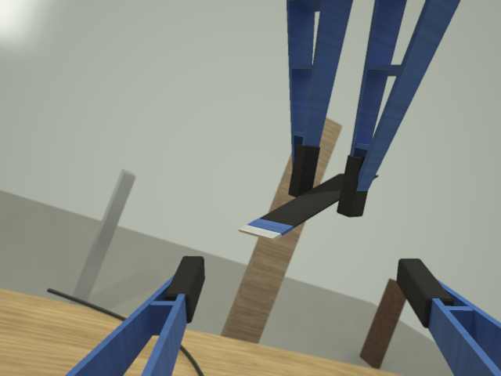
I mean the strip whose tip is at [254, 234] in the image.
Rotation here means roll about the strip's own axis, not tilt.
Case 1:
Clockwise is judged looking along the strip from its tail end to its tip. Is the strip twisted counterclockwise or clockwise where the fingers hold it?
clockwise
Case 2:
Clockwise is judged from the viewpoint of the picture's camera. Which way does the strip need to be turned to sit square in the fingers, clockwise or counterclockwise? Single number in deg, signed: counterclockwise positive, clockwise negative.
-10.7
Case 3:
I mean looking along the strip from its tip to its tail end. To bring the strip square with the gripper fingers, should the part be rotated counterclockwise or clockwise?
clockwise
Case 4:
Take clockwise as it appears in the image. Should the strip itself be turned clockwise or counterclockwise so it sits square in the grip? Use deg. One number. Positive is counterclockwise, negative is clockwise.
-10.7
